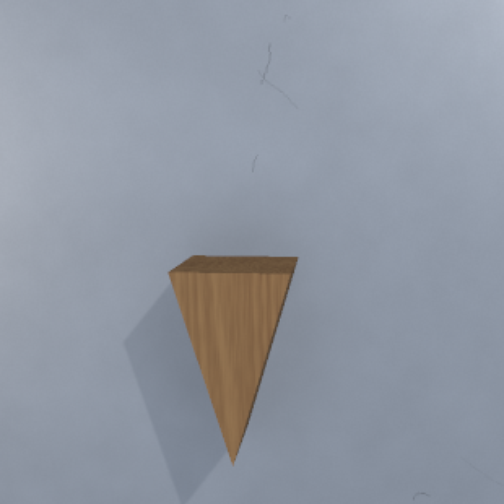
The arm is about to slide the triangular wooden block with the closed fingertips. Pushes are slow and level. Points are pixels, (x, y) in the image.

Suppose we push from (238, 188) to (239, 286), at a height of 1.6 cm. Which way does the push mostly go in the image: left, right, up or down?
down

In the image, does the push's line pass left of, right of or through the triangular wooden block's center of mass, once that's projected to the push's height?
Through it

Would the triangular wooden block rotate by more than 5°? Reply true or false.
false
